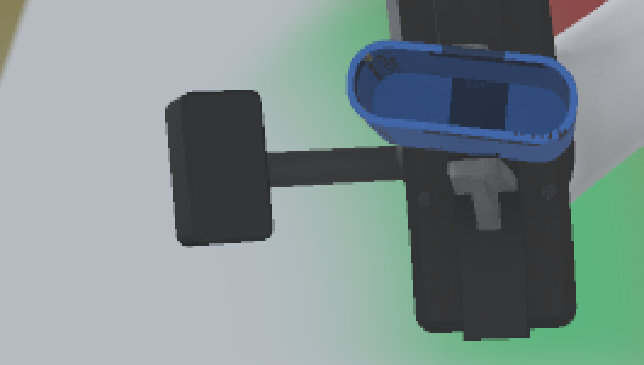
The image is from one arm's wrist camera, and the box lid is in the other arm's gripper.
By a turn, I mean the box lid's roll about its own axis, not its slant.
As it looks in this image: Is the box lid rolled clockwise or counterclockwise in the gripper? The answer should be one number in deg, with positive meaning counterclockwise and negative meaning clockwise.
-10.9

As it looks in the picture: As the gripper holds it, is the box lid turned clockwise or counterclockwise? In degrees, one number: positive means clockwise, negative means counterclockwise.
10.9

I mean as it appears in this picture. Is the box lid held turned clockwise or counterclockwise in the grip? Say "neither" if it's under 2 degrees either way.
clockwise
